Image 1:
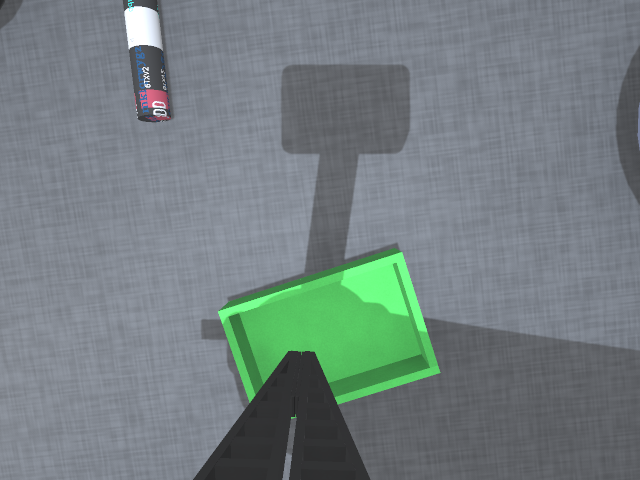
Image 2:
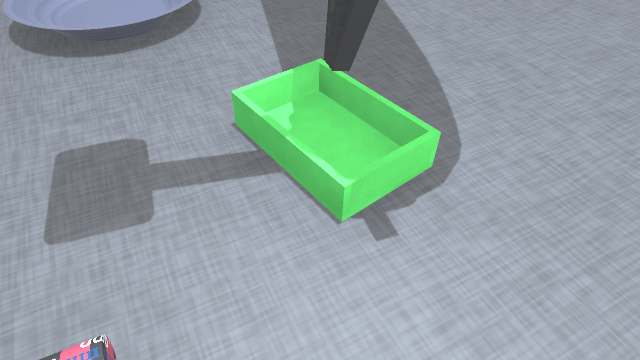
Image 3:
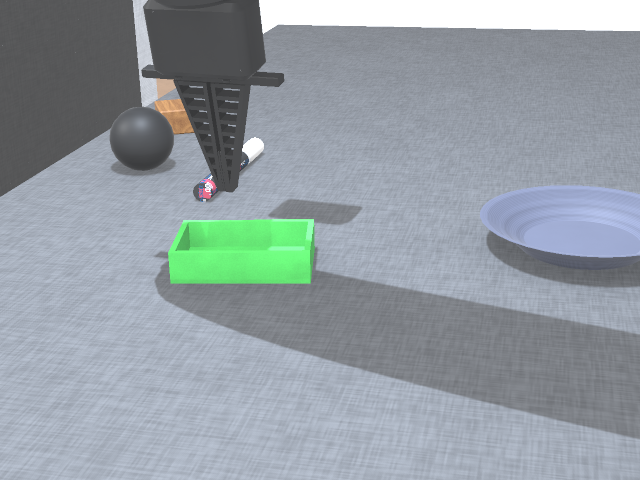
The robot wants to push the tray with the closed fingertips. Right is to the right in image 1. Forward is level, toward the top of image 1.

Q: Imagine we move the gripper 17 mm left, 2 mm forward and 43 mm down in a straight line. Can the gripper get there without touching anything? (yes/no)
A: yes
